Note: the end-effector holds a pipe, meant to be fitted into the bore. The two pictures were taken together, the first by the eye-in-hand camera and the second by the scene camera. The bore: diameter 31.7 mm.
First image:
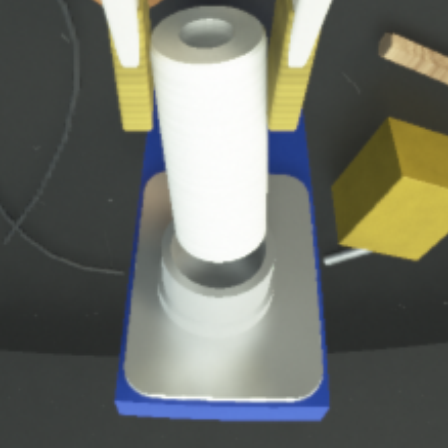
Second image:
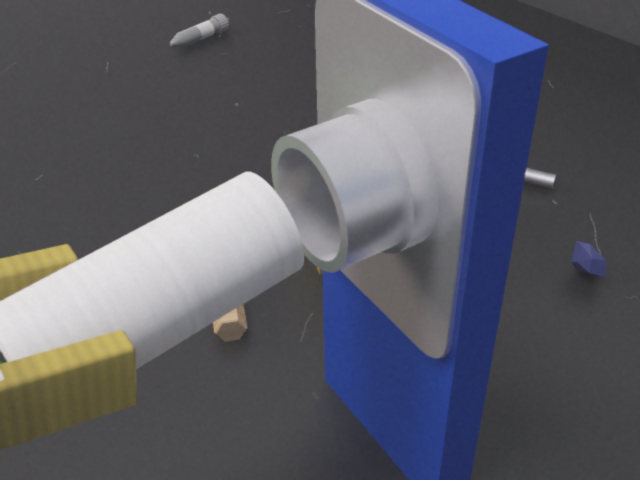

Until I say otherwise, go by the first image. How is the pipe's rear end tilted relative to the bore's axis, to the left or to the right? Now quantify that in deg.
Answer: 5 degrees left
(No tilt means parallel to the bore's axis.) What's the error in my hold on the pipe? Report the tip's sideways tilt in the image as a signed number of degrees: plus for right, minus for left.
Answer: 5°
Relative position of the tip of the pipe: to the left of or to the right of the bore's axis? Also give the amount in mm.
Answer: 0.1 mm right
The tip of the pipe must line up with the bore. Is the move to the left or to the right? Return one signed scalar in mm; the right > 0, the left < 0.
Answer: -0.1
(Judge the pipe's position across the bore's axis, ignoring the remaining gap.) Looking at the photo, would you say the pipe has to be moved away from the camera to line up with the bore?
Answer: No
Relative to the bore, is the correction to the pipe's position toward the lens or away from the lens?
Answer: Toward the lens
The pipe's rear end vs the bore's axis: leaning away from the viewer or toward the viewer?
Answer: Away
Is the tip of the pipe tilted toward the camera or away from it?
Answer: toward
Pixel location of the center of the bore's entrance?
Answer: (218, 246)
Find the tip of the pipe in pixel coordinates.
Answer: (220, 225)
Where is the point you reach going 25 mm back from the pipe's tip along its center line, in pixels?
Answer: (216, 169)
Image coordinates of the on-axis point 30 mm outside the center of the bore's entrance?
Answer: (222, 191)
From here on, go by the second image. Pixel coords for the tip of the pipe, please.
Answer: (270, 222)
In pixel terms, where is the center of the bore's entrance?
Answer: (307, 205)
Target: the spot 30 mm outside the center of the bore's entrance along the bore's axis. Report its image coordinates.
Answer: (204, 245)
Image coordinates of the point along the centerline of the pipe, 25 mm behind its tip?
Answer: (188, 269)
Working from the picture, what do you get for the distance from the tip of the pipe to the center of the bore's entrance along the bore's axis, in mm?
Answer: 11.2
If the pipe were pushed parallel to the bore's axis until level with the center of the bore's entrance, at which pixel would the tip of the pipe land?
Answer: (307, 207)
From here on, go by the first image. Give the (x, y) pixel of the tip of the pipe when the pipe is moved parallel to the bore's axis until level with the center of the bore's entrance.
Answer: (219, 244)
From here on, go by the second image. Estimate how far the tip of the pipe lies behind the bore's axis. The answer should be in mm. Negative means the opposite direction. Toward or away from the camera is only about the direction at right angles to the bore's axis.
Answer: 0.8
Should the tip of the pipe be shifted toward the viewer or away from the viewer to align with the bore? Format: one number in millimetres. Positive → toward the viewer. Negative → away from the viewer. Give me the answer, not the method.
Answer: 0.8
